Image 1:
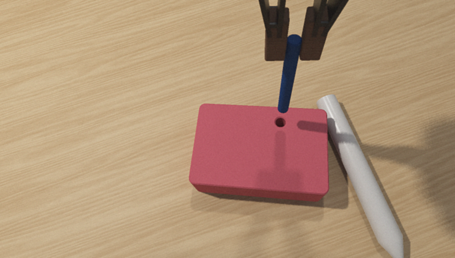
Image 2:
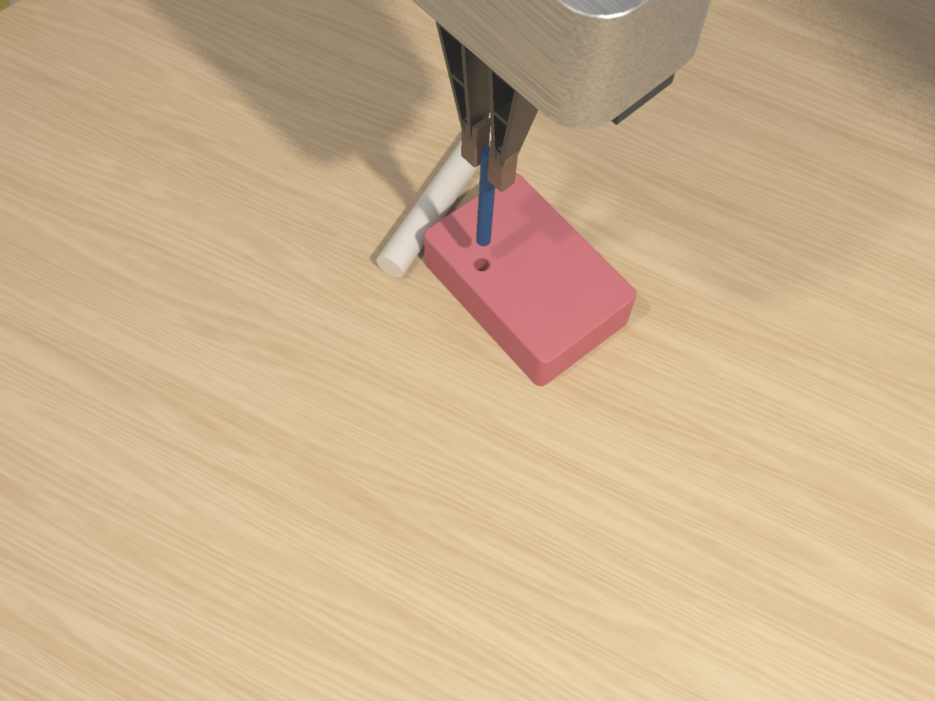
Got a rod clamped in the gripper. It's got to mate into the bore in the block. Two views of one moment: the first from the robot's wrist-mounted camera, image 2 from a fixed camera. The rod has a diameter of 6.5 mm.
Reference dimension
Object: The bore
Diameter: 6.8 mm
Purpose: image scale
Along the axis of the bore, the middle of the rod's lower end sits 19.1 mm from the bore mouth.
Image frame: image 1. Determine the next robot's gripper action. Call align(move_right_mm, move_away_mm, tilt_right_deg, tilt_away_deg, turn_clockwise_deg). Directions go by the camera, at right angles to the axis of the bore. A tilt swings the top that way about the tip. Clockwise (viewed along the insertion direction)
align(0.0, 0.0, 0, 0, 0)

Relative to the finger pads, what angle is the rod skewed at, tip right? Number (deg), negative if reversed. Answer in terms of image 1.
0.0
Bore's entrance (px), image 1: (280, 122)
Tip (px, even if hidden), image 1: (282, 108)
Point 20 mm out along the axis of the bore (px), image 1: (283, 108)
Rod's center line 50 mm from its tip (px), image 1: (291, 59)
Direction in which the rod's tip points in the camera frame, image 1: [0.09, 0.39, 0.92]
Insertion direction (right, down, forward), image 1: [0.09, 0.39, 0.92]
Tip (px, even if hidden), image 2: (483, 240)
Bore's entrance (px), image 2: (481, 263)
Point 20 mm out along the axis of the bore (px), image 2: (483, 239)
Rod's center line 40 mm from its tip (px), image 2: (487, 187)
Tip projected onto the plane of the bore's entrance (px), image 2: (481, 263)
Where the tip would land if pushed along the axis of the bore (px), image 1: (280, 121)
